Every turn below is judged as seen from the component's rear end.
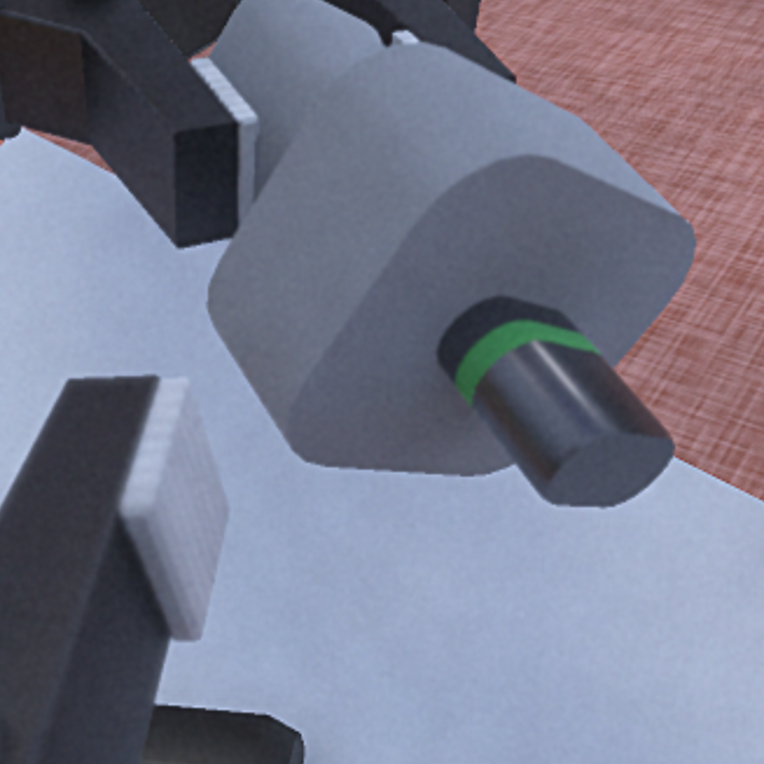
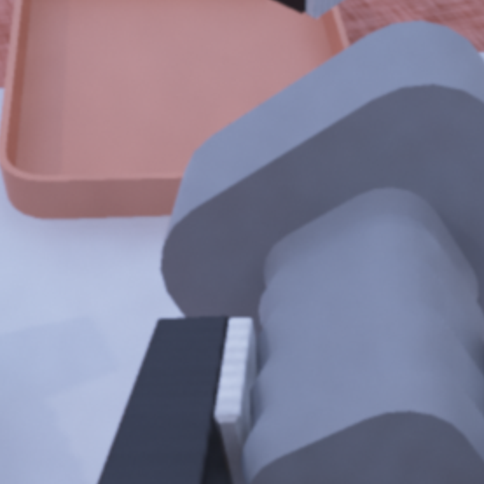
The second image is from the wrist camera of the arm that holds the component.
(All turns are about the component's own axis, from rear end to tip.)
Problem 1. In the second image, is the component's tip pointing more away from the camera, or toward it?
Away
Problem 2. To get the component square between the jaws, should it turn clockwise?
Yes
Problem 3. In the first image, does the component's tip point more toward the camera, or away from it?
Toward
